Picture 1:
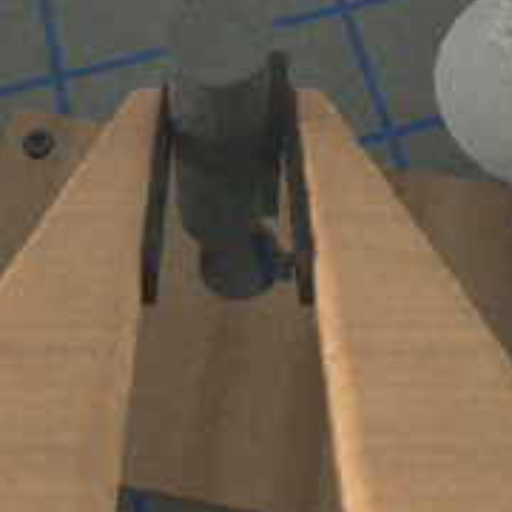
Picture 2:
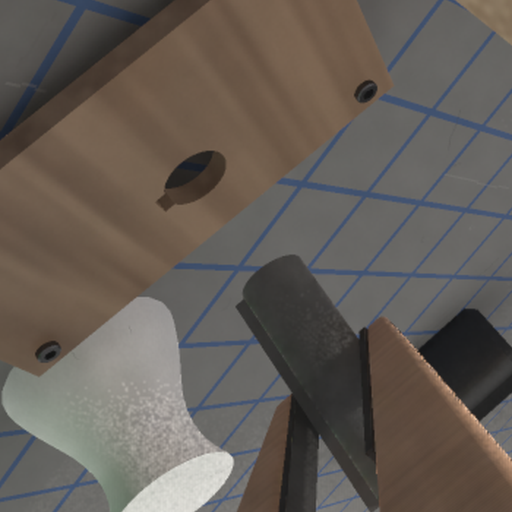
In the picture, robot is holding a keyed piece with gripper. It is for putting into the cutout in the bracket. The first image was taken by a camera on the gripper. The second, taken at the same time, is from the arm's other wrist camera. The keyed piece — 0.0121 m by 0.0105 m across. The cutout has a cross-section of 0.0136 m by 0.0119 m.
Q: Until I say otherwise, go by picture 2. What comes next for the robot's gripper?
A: Swing the keyed piece's rear end 3° right and 2° towards the camera, pivoting on its tip. Turn it 12° clockwise, as seen from its rear end. Shift the keyed piece 4.5 mm away from the camera. Then guide it straight in.
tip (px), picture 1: [220, 207]
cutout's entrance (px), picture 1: [239, 258]
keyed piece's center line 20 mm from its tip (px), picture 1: [219, 123]
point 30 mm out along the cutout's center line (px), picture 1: [226, 158]
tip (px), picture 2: [272, 278]
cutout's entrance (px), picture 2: [195, 178]
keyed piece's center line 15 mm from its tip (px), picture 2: [326, 355]
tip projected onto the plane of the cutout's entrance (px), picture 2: [185, 166]
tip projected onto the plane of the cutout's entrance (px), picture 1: [232, 289]
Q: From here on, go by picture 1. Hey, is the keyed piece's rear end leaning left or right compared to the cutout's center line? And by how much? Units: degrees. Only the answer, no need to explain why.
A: 4° right
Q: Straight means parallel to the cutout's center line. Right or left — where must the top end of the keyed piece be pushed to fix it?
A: It must be pushed to the left.
